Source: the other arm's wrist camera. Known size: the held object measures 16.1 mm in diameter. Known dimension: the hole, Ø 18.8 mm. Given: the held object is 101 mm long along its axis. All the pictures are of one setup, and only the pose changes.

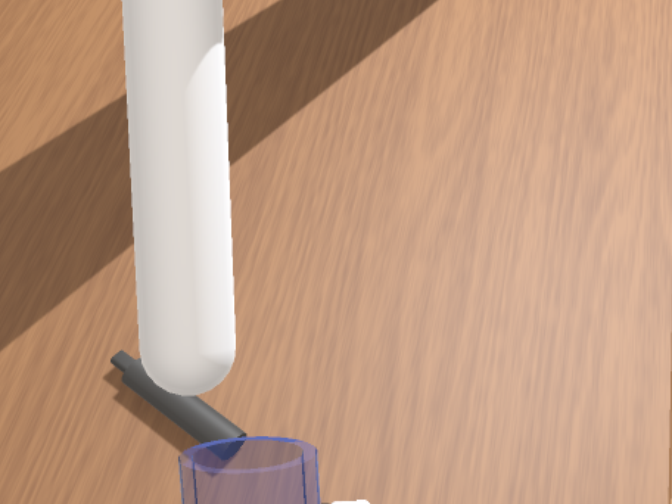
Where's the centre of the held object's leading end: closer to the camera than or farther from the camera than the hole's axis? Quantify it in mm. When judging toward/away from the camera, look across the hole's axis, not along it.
Farther, 0.3 mm
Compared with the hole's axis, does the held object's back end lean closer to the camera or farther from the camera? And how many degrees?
Farther, 1°
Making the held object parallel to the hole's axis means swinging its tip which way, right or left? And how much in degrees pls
Right, 2°
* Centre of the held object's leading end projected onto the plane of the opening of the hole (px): (194, 456)
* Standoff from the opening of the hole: 10.9 mm

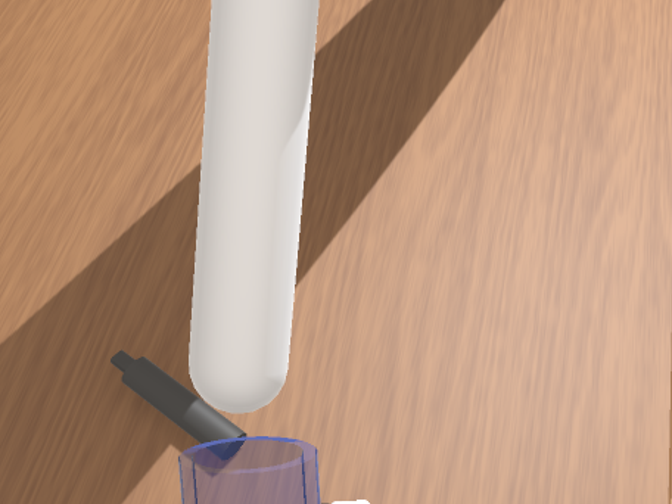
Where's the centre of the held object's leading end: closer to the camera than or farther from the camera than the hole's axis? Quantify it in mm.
Closer, 3.6 mm
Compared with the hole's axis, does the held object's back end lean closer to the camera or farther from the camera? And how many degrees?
Closer, 3°
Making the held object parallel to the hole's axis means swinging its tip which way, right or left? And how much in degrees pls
Right, 8°
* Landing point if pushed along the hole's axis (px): (238, 459)
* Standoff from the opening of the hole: 8.3 mm
